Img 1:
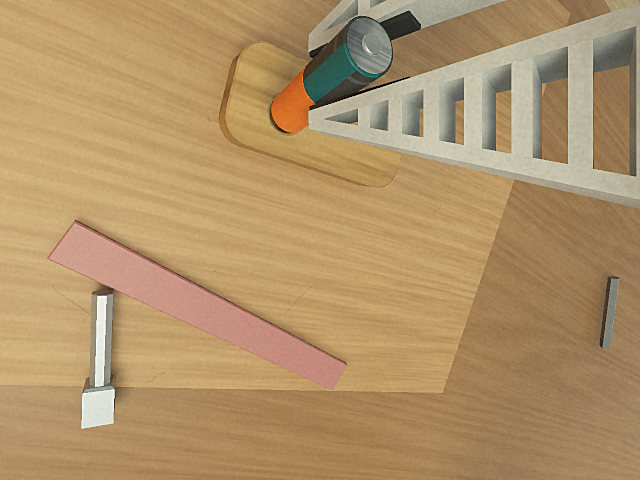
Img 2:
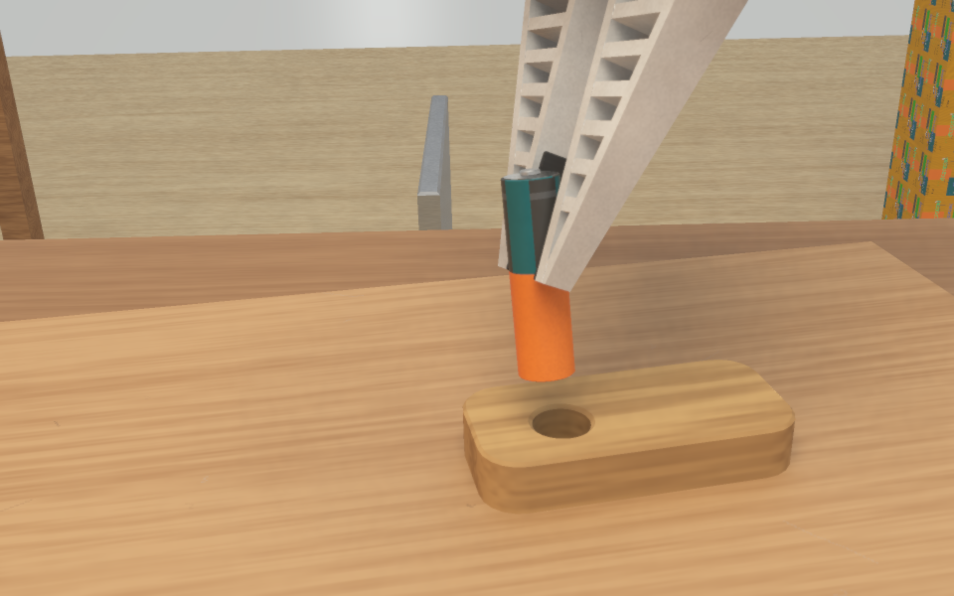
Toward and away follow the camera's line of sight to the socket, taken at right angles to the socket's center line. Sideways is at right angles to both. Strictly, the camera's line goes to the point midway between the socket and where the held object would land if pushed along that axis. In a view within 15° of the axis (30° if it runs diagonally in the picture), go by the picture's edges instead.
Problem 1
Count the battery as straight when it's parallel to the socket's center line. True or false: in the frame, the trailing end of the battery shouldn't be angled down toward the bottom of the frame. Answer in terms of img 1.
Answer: False
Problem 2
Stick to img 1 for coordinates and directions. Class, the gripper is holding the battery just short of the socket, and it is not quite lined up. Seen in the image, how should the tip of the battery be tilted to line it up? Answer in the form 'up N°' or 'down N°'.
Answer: up 10.6°
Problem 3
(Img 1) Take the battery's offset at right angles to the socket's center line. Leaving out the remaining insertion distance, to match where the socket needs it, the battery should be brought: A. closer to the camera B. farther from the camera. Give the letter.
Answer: B
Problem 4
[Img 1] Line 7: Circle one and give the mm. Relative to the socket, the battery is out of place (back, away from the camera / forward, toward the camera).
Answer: Forward, toward the camera, 6.0 mm
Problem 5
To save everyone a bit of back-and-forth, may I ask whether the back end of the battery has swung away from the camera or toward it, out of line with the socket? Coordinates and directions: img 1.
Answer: Away
